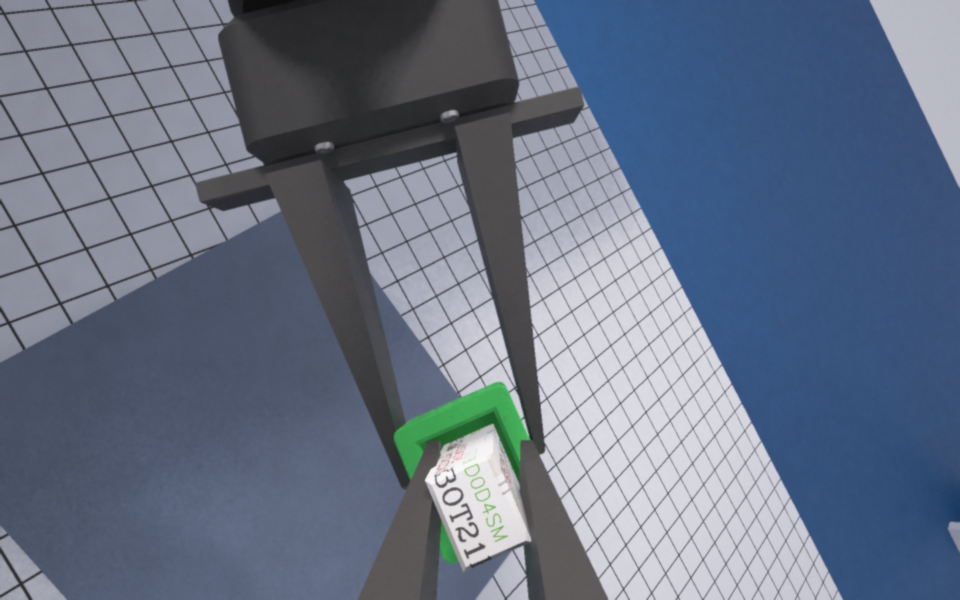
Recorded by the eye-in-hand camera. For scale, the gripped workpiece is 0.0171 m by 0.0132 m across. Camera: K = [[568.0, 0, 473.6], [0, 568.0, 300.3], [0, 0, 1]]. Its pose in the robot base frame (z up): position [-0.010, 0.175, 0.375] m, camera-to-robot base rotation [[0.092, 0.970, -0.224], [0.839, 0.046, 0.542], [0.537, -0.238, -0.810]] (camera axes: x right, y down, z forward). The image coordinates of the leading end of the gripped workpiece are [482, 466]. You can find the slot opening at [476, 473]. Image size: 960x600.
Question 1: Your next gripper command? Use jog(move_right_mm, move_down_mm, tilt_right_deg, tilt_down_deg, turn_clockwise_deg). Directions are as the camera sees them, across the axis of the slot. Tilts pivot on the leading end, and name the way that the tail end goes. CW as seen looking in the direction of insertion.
jog(-1.7, 2.5, 1, 0, 0)
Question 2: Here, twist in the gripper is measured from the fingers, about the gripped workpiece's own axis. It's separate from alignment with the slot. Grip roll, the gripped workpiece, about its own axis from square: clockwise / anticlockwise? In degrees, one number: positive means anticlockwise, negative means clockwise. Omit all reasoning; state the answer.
23
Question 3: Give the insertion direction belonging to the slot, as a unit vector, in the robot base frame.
[-0.13, 0.56, -0.82]
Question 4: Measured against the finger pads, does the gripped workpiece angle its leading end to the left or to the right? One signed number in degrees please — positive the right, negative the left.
1
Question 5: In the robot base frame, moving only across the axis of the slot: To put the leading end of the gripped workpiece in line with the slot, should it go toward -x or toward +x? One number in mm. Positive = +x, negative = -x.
2
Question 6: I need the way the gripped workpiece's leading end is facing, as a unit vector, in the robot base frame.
[-0.13, 0.57, -0.81]
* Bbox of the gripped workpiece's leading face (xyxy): [449, 428, 515, 504]
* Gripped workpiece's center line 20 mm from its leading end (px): [480, 484]
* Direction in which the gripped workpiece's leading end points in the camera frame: [0.03, 0.09, 0.99]
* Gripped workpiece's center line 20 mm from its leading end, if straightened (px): [481, 484]
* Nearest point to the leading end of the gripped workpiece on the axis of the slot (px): [475, 476]
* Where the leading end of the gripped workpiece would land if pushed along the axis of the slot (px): [482, 463]
